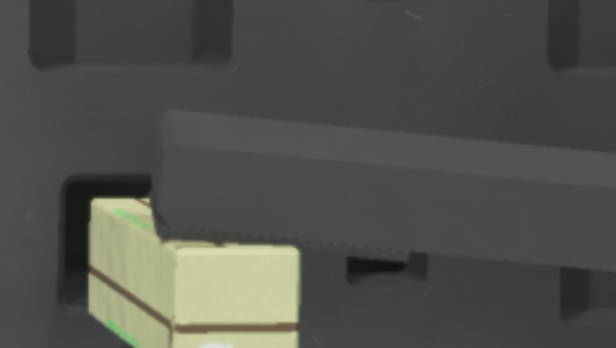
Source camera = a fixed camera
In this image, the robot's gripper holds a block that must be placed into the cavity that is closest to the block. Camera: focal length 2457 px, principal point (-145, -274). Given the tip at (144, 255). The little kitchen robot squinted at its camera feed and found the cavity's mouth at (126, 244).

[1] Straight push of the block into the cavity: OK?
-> Yes. It's lined up and straight, so push it straight in.
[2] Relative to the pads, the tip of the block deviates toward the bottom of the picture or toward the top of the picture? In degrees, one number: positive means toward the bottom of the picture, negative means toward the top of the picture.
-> 12
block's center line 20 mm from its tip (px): (186, 282)
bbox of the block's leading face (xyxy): [91, 201, 196, 310]
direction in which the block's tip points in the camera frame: [-0.18, 0.03, 0.98]
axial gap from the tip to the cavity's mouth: 9 mm
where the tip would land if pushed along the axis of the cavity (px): (126, 244)
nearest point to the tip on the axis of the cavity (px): (144, 255)
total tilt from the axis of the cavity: 0 deg
